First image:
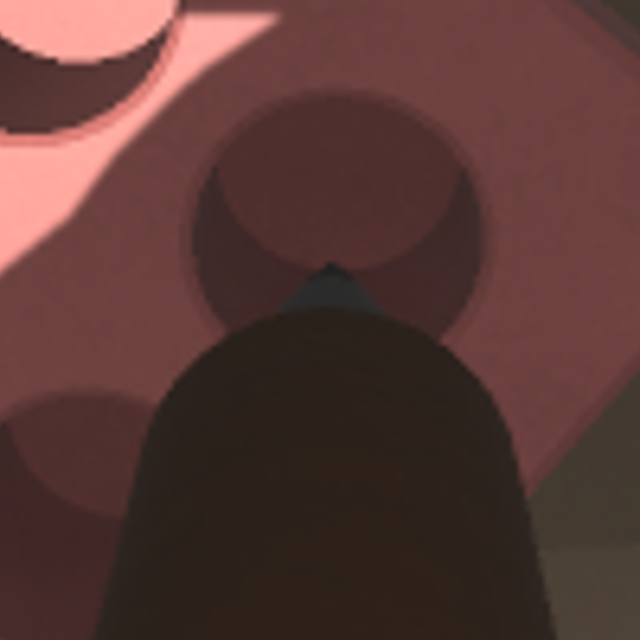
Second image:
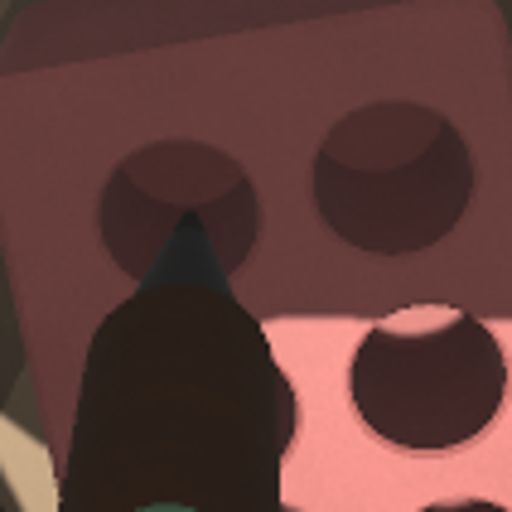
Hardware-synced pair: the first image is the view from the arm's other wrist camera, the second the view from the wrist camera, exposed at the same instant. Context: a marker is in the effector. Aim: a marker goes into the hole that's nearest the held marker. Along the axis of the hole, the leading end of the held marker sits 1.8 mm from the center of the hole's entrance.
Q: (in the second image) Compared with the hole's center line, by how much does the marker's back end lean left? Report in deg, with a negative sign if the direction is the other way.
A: 0
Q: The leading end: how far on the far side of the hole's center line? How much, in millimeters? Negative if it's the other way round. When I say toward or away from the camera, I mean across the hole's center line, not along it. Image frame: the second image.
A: -1
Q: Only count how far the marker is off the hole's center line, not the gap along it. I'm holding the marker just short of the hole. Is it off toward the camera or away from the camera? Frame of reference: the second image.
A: It's off toward the camera.
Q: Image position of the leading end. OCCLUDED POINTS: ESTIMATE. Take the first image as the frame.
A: (331,277)
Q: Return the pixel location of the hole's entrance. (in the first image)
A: (338,243)
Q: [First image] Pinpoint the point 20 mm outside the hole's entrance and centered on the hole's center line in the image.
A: (337,327)
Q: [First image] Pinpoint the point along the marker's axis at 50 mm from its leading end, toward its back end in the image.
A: (327,566)
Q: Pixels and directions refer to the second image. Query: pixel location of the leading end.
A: (190,216)
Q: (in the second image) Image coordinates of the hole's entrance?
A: (178,220)
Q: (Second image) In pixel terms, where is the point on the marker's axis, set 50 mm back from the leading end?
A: (176,419)
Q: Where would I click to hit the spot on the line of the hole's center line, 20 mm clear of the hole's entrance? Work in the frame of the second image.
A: (173,288)
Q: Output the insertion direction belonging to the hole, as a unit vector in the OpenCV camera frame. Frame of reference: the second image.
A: [0.00, -0.22, 0.98]
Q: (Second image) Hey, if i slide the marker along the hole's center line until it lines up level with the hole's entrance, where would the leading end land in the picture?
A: (191,211)
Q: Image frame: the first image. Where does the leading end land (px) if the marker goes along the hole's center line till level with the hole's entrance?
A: (332,270)
